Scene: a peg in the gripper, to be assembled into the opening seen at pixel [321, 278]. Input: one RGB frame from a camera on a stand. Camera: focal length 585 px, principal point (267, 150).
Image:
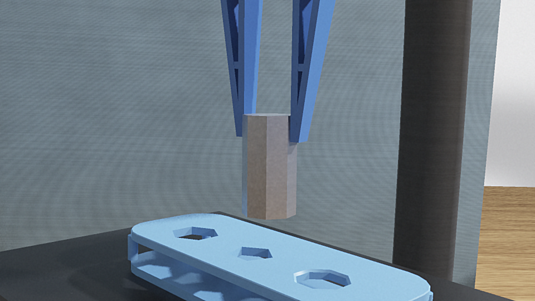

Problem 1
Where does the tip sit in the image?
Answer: (268, 213)
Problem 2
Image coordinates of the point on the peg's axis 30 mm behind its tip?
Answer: (269, 137)
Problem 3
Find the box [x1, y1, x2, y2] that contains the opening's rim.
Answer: [296, 269, 348, 288]
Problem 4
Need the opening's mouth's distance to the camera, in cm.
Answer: 23.7 cm
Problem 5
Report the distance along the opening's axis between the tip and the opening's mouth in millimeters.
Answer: 25.2 mm
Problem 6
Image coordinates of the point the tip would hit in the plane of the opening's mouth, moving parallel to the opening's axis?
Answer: (266, 275)
